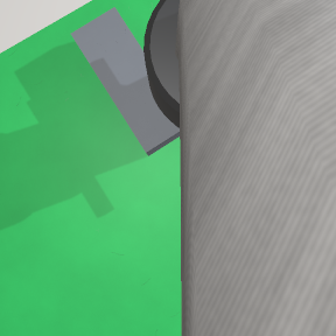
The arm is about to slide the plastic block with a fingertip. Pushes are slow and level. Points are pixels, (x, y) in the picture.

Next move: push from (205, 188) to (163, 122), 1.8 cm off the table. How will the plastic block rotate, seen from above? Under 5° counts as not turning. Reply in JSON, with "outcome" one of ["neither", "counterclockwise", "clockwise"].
{"outcome": "neither"}
